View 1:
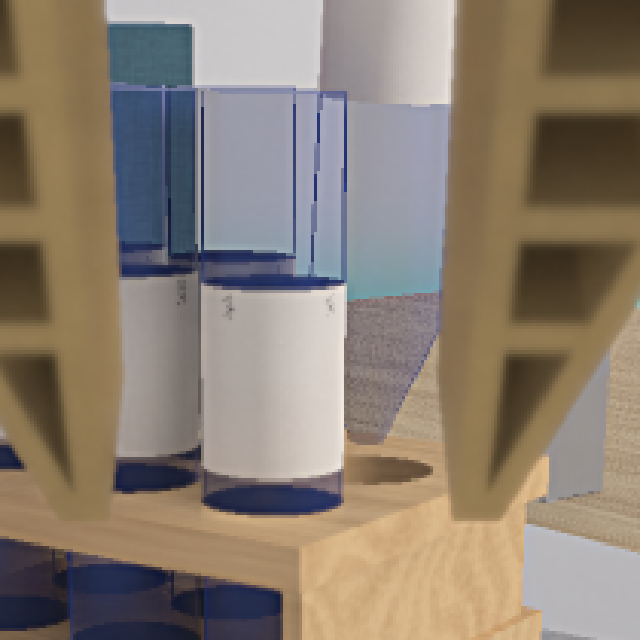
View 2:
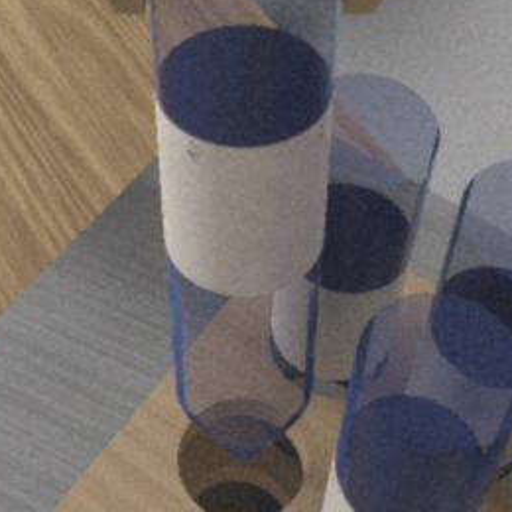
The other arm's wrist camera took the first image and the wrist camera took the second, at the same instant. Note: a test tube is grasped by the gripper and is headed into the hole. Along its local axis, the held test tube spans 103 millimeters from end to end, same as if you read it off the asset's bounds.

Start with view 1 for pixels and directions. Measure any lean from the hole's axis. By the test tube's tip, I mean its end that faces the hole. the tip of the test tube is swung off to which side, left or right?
left

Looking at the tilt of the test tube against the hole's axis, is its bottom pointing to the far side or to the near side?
far side

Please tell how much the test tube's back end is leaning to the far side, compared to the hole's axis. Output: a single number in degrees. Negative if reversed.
-4

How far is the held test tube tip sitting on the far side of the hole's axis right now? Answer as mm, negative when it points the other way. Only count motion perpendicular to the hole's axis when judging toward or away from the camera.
0.0

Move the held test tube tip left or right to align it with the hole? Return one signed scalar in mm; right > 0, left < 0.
0.1
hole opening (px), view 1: [366, 469]
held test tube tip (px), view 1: [366, 440]
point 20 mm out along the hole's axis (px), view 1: [369, 339]
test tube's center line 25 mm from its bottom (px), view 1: [376, 279]
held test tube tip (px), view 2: [244, 445]
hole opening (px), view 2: [242, 458]
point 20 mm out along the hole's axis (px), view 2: [247, 397]
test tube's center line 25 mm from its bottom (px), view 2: [244, 352]
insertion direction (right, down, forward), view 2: [-0.04, 0.69, 0.72]
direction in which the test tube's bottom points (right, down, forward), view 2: [0.00, 0.75, 0.66]
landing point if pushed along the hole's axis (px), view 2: [243, 458]
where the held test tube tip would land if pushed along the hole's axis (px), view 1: [366, 469]
